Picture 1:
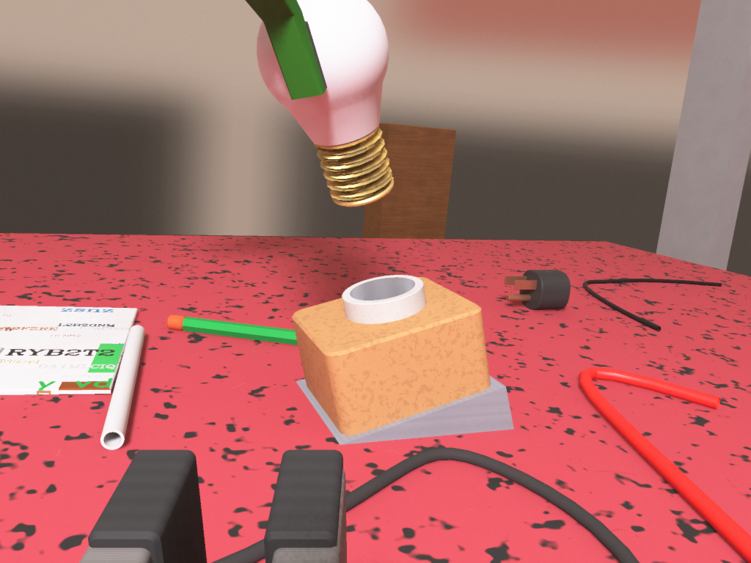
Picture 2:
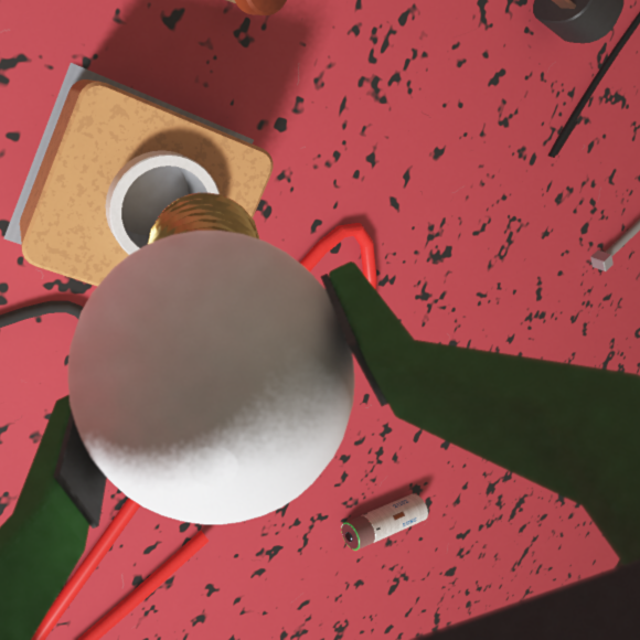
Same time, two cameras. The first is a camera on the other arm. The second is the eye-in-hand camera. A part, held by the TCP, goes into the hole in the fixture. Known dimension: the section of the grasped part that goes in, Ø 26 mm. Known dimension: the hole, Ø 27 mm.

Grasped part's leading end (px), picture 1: (363, 191)
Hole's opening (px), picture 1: (382, 288)
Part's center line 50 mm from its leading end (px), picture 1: (326, 66)
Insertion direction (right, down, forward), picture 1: [0.16, 0.94, 0.30]
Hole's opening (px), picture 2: (166, 211)
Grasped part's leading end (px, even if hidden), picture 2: (204, 241)
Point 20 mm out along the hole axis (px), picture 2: (183, 226)
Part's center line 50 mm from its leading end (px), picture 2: (208, 355)
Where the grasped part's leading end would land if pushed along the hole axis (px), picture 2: (165, 207)
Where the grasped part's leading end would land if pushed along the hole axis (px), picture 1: (379, 288)
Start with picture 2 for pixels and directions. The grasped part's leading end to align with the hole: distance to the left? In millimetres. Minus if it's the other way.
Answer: 0
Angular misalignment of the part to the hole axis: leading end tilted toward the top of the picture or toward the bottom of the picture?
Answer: Up
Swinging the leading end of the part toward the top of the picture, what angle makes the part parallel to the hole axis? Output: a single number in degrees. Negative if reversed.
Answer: -8
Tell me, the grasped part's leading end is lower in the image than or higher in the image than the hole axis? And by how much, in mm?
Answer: Higher, 1 mm
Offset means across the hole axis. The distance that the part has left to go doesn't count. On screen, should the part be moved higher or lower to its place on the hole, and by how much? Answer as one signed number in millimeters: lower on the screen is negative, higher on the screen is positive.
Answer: -1 mm
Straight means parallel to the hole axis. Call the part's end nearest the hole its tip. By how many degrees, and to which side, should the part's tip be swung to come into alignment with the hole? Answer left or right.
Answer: 15 degrees, left
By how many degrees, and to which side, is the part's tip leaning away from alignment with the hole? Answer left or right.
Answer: 15 degrees, right
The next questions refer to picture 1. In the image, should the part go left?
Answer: No
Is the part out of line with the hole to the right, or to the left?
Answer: left
